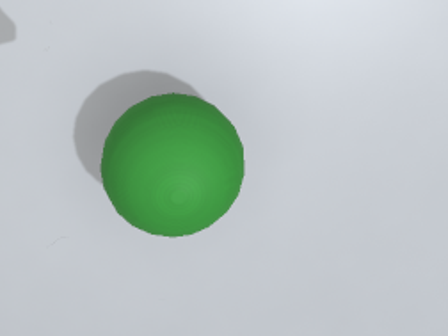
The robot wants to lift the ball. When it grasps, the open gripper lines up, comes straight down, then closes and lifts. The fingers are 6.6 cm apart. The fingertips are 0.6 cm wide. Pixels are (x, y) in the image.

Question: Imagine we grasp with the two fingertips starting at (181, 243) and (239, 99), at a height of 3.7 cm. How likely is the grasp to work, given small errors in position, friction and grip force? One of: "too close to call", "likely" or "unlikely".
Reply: too close to call
